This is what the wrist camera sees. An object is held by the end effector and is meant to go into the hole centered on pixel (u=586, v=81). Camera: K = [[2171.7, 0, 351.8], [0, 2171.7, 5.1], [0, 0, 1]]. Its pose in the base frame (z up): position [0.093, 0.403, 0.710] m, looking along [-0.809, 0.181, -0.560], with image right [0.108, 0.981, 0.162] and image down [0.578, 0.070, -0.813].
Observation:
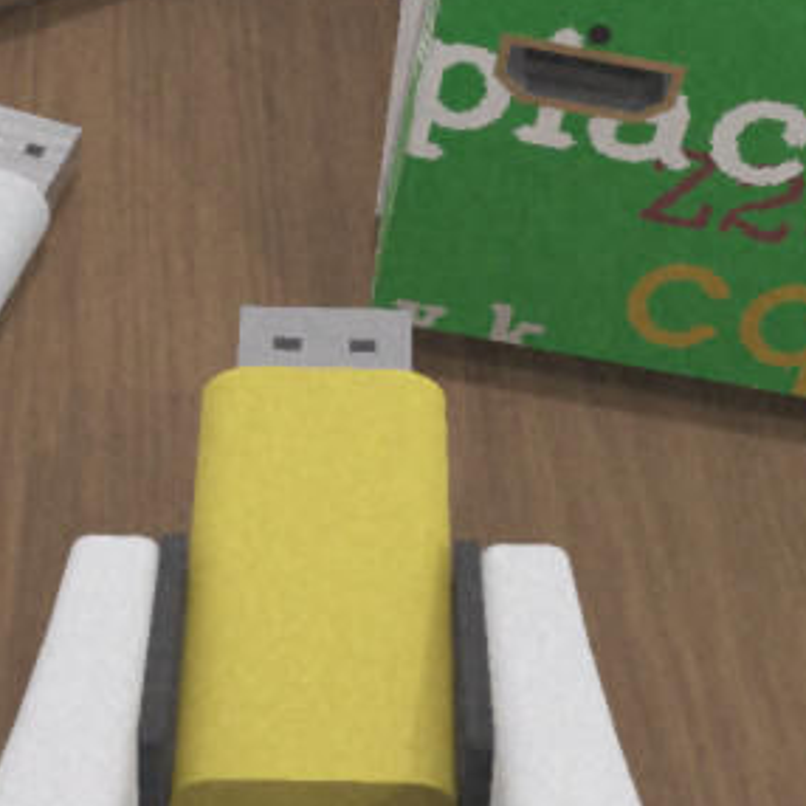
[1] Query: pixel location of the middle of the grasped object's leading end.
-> (325, 324)
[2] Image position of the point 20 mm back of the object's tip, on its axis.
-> (321, 520)
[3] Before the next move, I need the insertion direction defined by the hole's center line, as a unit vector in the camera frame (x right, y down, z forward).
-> [0.09, -0.55, 0.83]
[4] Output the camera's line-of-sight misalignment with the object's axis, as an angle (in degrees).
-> 48°
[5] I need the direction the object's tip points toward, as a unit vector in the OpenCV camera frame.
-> [0.01, -0.64, 0.77]
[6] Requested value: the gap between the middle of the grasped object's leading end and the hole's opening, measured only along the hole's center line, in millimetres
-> 23.7 mm
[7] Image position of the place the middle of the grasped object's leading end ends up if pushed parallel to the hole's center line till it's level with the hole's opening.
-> (350, 151)
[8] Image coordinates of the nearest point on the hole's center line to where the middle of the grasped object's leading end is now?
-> (586, 253)
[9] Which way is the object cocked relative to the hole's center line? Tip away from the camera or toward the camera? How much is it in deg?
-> Toward, 6°
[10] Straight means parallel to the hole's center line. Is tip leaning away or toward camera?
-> toward
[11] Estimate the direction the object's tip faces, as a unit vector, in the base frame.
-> [-0.99, 0.10, 0.09]
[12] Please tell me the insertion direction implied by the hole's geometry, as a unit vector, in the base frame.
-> [-0.98, 0.20, 0.00]
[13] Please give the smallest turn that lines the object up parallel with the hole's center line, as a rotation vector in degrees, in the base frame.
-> [-1, -5, -5]
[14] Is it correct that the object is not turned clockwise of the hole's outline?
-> Yes
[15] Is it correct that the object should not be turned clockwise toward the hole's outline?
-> No
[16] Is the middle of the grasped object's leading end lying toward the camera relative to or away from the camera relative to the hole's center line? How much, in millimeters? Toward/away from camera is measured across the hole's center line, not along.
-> Away, 9.9 mm
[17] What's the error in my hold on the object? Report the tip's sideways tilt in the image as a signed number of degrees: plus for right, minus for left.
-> -5°
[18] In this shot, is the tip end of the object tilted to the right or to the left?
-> It's tilted to the left.
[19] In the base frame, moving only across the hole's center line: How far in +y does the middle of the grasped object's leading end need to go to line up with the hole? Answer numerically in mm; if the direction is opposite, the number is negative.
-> 19.0
